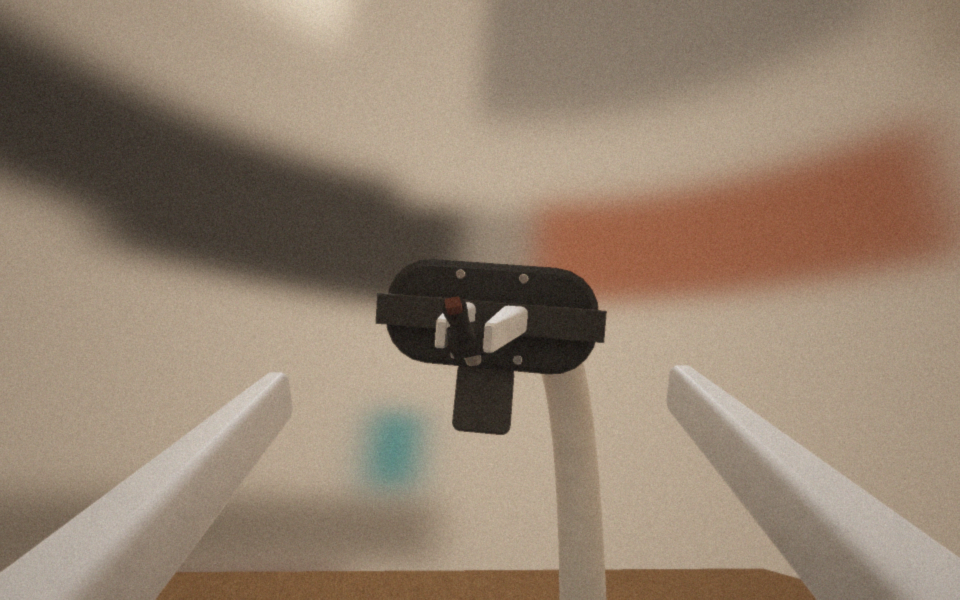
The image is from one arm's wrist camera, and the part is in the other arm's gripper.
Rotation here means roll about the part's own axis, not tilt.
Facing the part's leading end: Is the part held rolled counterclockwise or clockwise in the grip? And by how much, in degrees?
18 deg counterclockwise
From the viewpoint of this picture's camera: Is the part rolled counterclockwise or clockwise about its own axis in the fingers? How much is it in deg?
18 deg counterclockwise
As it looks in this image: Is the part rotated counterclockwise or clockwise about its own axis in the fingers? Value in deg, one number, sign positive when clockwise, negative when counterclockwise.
-18
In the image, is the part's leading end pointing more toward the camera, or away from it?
toward
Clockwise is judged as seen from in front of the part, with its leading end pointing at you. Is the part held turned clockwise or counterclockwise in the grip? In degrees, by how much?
18 deg counterclockwise
